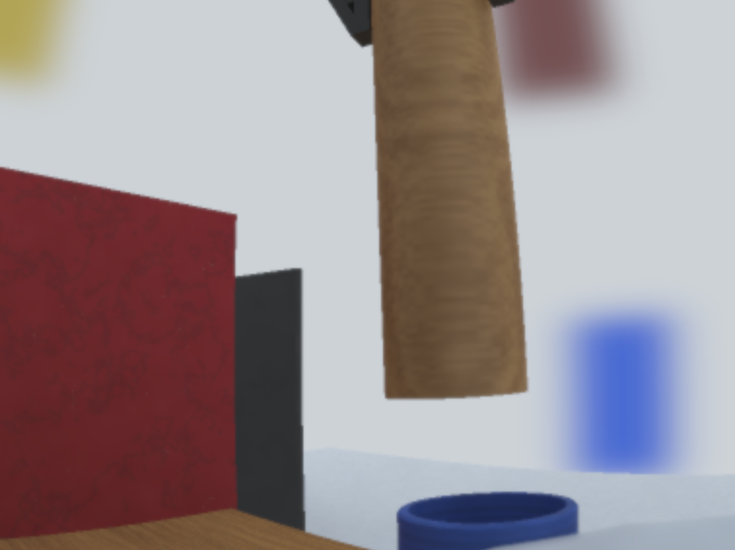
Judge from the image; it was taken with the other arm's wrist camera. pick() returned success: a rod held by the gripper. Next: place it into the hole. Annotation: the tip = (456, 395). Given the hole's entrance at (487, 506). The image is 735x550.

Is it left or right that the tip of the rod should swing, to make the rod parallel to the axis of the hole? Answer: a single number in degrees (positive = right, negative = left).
-0.5
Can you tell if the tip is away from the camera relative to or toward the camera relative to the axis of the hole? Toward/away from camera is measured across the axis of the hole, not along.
Away
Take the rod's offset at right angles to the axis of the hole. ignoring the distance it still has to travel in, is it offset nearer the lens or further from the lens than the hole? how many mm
further from the lens, 8.6 mm
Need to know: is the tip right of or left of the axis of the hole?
Left
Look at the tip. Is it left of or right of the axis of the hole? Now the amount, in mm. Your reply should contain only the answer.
Left, 4.5 mm
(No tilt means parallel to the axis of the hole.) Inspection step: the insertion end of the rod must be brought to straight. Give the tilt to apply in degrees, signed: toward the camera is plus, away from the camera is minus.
2.2°
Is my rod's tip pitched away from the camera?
Yes.
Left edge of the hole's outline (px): (408, 508)
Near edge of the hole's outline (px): (490, 523)
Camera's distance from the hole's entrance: 9.3 cm
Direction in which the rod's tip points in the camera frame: [0.04, 0.98, -0.21]
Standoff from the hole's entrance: 17.4 mm
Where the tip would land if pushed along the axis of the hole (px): (458, 497)
